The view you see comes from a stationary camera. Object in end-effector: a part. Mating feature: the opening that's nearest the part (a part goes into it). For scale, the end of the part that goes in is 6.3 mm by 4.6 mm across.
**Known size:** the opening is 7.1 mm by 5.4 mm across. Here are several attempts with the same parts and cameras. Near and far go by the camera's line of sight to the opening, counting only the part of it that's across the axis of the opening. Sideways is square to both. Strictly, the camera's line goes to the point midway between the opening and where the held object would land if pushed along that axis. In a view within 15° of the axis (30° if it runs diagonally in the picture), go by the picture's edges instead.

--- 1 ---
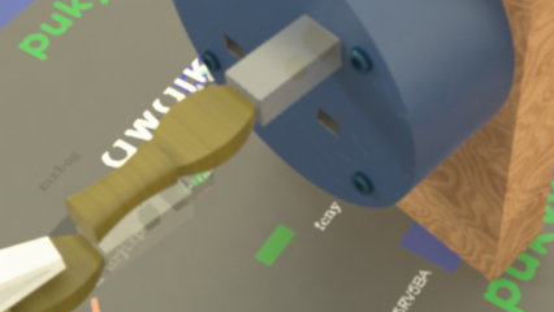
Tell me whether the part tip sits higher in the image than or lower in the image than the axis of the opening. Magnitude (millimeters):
higher, 9 mm
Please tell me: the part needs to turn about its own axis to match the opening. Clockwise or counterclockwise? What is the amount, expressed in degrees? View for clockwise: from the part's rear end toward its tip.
0°
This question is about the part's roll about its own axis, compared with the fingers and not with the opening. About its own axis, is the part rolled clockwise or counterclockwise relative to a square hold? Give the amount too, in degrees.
0°
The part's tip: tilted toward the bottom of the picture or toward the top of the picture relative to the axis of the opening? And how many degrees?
down, 2°
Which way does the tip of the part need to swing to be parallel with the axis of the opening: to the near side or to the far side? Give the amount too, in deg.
near side, 4°
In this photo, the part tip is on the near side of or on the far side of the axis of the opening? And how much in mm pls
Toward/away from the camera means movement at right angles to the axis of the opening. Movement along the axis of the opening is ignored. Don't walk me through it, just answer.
far side, 6 mm
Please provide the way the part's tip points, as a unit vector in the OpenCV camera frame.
[0.70, -0.46, 0.55]

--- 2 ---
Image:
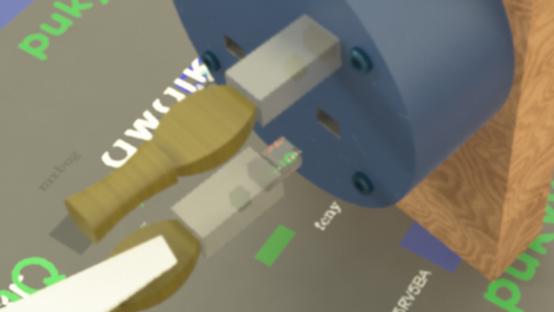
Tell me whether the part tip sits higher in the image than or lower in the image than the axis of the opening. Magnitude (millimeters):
0 mm
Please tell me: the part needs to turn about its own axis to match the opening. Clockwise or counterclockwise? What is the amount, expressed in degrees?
0°
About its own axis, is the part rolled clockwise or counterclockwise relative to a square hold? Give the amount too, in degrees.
counterclockwise, 27°
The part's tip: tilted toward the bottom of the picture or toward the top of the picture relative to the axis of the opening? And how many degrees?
0°
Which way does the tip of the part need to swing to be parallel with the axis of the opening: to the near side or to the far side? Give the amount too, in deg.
0°
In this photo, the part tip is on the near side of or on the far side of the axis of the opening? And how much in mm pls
0 mm
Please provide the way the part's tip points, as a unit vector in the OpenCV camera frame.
[0.70, -0.52, 0.49]

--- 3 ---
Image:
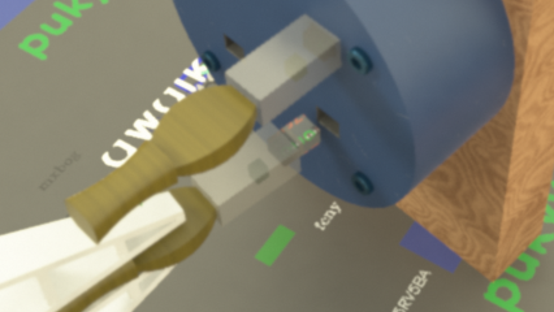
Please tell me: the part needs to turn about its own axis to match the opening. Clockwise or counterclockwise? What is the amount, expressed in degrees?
0°
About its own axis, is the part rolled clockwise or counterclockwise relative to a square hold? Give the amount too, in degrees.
0°
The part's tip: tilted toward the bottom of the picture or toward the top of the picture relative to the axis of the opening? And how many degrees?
down, 4°
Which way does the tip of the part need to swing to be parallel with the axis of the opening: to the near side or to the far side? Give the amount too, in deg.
far side, 3°
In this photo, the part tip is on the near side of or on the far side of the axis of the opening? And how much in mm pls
far side, 5 mm
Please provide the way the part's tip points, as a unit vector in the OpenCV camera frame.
[0.76, -0.48, 0.44]

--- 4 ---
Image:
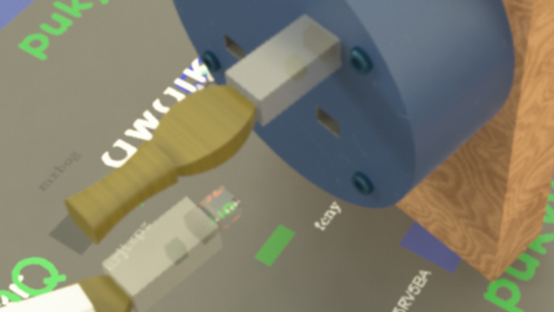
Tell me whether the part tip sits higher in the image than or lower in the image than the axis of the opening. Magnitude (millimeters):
0 mm
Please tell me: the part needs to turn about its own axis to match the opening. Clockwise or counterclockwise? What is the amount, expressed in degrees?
0°
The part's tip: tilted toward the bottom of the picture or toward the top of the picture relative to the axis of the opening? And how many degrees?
0°
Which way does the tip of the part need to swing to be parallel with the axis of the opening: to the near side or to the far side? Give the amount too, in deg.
0°
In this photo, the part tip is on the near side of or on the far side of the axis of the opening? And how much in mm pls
0 mm
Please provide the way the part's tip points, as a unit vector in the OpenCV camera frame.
[0.70, -0.52, 0.49]

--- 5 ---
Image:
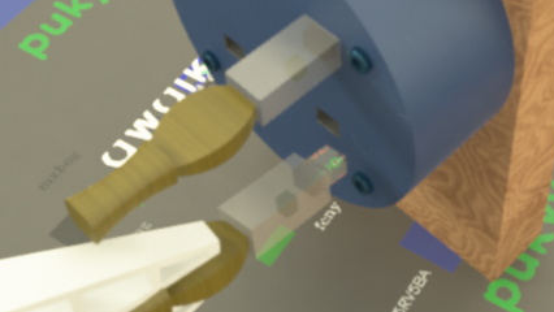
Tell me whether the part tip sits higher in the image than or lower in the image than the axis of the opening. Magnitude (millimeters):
lower, 8 mm
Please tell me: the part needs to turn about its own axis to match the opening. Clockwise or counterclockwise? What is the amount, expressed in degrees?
clockwise, 12°
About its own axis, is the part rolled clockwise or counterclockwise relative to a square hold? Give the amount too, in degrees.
counterclockwise, 12°
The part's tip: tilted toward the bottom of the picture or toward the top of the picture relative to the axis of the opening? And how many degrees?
down, 3°
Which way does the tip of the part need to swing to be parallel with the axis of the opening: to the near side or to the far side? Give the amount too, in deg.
near side, 7°
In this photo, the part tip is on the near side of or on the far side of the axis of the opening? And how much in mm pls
near side, 3 mm
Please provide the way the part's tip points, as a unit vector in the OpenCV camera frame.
[0.69, -0.43, 0.59]

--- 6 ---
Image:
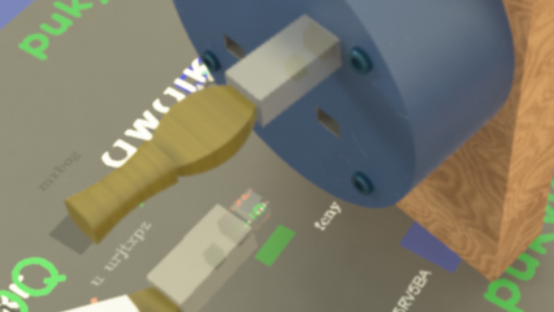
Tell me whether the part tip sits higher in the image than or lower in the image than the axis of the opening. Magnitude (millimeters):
lower, 4 mm
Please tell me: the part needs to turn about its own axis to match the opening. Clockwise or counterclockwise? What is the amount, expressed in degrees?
clockwise, 2°
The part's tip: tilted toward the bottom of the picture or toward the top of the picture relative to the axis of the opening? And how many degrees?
up, 7°
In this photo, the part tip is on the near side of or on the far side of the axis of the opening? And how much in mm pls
far side, 9 mm
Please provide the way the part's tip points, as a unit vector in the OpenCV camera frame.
[0.62, -0.61, 0.49]

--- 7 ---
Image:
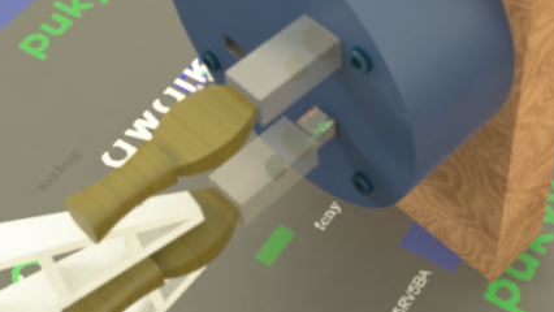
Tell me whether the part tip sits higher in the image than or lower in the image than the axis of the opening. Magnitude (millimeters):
higher, 1 mm
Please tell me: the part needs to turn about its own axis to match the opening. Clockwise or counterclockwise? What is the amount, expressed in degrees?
0°
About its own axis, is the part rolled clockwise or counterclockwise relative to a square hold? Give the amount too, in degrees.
clockwise, 13°
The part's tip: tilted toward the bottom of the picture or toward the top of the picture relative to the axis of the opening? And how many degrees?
up, 1°
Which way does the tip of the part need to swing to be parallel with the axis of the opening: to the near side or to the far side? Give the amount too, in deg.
0°
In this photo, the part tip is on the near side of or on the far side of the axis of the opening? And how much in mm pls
near side, 1 mm
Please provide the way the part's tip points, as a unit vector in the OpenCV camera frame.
[0.70, -0.53, 0.48]
